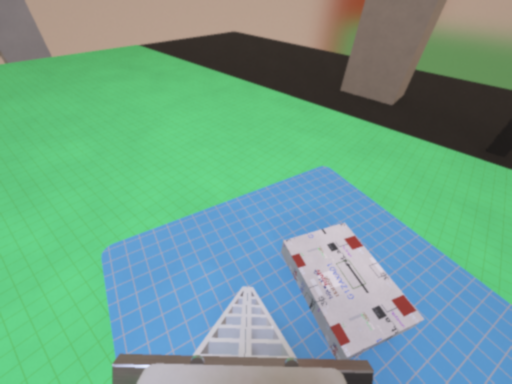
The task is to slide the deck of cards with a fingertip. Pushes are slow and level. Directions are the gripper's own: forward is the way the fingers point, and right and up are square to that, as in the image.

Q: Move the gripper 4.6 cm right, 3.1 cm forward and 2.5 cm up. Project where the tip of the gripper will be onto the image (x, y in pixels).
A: [306, 243]

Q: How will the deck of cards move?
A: It slides, and turns clockwise by about 25° (seen from above).

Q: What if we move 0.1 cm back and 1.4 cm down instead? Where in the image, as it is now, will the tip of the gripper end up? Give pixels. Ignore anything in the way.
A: [246, 310]

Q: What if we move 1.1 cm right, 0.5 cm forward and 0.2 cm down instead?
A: [263, 289]
